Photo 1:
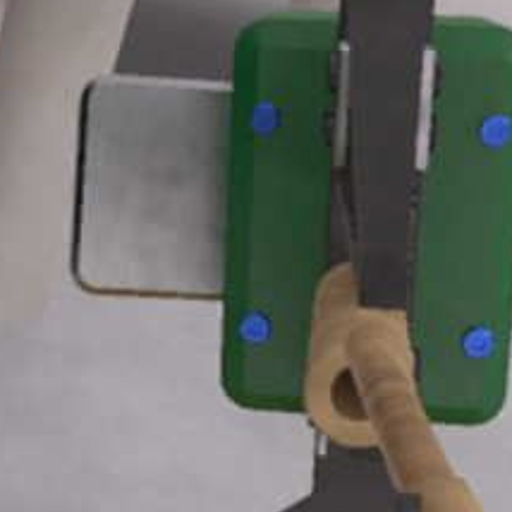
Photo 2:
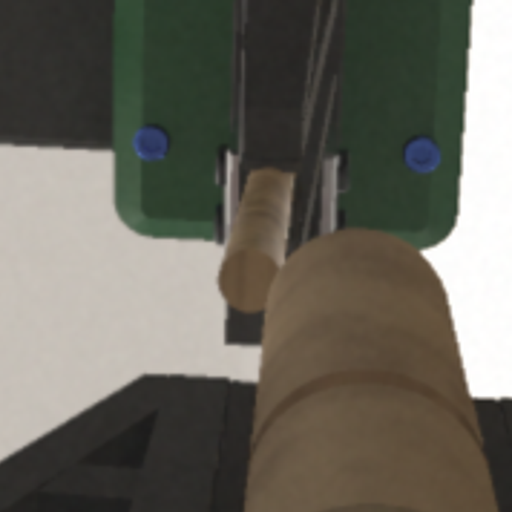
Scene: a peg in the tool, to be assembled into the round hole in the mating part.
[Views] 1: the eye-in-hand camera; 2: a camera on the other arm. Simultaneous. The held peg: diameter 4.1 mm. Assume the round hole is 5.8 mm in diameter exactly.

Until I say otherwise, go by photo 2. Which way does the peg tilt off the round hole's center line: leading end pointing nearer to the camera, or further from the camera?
Nearer

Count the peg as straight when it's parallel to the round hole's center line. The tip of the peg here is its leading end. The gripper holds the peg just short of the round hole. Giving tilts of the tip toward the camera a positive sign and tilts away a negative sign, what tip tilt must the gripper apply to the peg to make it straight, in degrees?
-6.5°

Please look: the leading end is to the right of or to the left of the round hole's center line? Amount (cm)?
Left, 0.67 cm

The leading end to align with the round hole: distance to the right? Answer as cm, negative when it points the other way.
0.67
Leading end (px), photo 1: (366, 346)
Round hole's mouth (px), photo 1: (358, 395)
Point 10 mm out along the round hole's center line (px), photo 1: (358, 428)
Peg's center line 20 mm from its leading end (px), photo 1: (396, 415)
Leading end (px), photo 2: (249, 280)
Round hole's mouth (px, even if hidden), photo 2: (357, 314)
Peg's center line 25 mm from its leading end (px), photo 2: (262, 220)
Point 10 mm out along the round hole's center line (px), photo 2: (354, 266)
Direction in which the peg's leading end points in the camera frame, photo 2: [-0.17, 0.09, -0.98]
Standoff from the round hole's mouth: 0.64 cm
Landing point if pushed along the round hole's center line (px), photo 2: (245, 312)
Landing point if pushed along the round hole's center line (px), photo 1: (365, 329)

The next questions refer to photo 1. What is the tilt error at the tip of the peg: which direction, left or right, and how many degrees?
Left, 6.5°

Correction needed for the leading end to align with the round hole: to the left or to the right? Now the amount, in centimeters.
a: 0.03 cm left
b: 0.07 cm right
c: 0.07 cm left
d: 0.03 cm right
c

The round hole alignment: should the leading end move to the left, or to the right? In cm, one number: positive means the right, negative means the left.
-0.07

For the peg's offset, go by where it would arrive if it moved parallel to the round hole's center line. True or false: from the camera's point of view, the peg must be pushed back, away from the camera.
True
